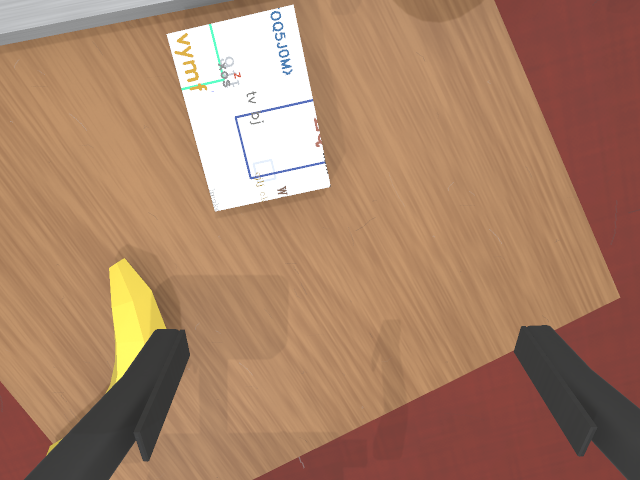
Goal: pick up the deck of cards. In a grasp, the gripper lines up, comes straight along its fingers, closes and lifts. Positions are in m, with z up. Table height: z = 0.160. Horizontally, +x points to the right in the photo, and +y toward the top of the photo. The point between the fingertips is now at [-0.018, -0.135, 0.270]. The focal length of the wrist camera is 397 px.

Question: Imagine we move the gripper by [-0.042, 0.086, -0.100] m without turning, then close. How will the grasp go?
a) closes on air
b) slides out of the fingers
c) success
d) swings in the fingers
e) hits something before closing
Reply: c

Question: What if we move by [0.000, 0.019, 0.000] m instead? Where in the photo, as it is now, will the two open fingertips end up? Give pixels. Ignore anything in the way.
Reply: [182, 279] and [524, 275]

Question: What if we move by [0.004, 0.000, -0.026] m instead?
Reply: [222, 307] and [492, 305]

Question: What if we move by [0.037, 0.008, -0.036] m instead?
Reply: [314, 277] and [568, 275]

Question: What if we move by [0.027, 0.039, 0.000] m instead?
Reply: [278, 210] and [632, 207]

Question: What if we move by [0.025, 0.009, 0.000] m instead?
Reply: [271, 312] and [605, 309]

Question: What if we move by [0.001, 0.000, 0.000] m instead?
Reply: [191, 342] and [520, 338]

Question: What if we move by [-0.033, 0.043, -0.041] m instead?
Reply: [125, 183] and [387, 181]

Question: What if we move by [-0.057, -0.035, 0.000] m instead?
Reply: [12, 446] and [322, 442]
